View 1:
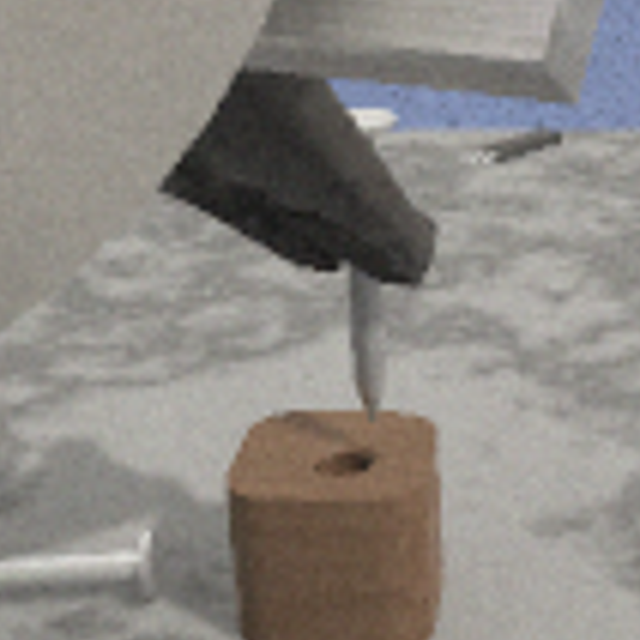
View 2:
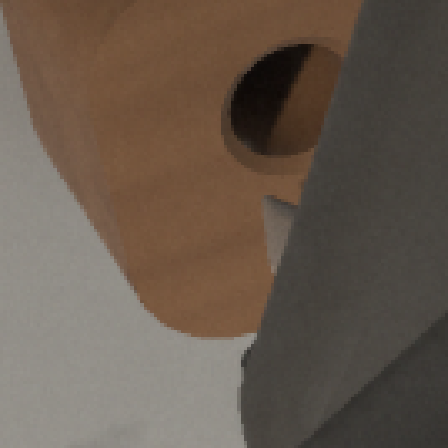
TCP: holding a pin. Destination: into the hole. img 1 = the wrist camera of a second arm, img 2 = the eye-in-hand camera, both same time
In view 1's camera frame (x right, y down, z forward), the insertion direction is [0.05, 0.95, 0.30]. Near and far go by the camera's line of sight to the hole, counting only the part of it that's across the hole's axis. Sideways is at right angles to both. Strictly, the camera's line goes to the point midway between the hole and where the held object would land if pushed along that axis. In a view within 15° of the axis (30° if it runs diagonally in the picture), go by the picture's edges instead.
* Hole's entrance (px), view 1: [342, 459]
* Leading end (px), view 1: [372, 422]
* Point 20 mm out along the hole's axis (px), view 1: [333, 314]
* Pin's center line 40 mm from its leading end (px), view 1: [356, 123]
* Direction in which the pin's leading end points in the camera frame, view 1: [0.05, 0.95, 0.32]
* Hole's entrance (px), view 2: [296, 107]
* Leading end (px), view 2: [266, 199]
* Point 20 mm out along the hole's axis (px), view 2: [445, 274]
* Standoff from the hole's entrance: 4 mm
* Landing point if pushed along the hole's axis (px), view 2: [242, 169]
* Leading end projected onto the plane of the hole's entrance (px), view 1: [374, 450]
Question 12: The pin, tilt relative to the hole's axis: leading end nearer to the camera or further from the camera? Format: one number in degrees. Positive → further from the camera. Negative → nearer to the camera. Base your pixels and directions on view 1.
+1
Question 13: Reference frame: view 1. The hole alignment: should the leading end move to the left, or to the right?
Left
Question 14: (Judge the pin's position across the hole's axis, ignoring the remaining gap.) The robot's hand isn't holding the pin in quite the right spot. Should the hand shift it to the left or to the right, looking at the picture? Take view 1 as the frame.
It should shift it to the left.
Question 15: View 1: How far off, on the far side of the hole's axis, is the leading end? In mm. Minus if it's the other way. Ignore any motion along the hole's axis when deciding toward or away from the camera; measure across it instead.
+2
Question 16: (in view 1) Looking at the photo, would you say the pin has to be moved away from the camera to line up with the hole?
No
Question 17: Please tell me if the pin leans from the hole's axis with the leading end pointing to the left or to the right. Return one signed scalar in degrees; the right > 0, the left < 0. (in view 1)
0
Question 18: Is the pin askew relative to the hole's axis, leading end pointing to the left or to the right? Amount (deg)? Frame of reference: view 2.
0°
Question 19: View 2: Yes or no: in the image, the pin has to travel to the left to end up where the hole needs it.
No
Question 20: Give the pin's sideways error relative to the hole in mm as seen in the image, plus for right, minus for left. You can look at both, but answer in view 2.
-4 mm
